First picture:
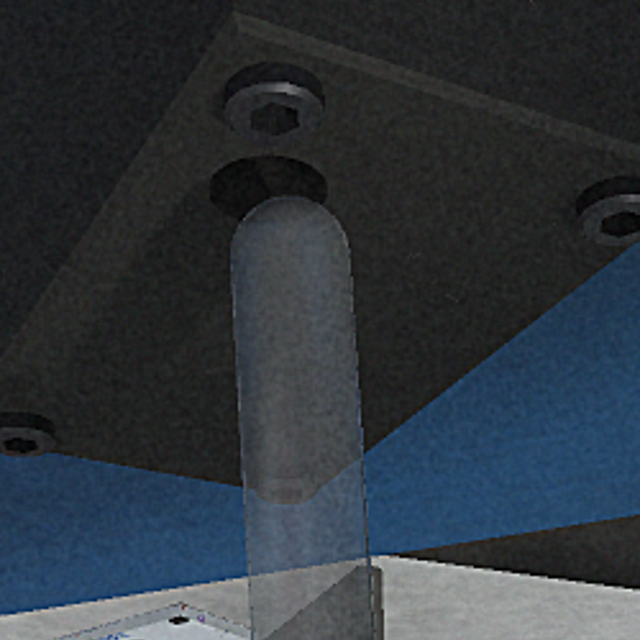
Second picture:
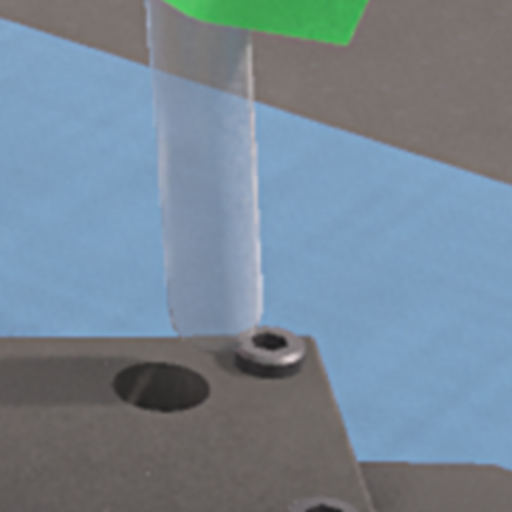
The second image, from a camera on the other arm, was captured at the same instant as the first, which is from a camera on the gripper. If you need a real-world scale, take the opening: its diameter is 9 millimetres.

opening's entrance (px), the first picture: (268, 191)
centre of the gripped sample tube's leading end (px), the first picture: (286, 201)
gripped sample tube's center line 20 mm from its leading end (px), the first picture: (303, 476)
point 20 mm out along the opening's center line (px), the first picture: (269, 434)
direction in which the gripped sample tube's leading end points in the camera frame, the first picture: [-0.06, -0.98, 0.16]
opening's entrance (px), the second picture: (161, 386)
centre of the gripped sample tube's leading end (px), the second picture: (216, 342)
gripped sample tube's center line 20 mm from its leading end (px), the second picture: (206, 158)
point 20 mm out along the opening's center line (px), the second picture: (179, 188)
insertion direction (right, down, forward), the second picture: [-0.03, 0.81, 0.58]
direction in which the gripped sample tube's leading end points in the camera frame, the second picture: [0.11, 0.72, 0.69]
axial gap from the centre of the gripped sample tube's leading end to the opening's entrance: 4.1 mm
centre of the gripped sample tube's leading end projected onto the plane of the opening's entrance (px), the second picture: (213, 381)
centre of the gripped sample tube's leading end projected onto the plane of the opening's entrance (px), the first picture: (286, 152)

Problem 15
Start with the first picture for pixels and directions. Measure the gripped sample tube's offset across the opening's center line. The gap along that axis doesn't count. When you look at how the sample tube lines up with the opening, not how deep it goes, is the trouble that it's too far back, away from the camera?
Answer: No

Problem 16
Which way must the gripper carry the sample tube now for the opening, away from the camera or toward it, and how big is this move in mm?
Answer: Away from the camera, 4.8 mm.

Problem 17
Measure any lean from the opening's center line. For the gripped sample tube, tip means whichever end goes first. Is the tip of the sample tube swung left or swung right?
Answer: It's swung left.

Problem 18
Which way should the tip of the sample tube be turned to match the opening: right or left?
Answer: Right

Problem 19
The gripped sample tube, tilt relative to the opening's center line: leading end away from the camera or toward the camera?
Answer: toward

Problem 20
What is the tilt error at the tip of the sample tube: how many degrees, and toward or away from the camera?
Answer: 11° toward the camera

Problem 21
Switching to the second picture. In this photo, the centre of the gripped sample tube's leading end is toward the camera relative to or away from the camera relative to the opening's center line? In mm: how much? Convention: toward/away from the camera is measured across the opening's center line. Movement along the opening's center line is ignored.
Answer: away, 1.8 mm
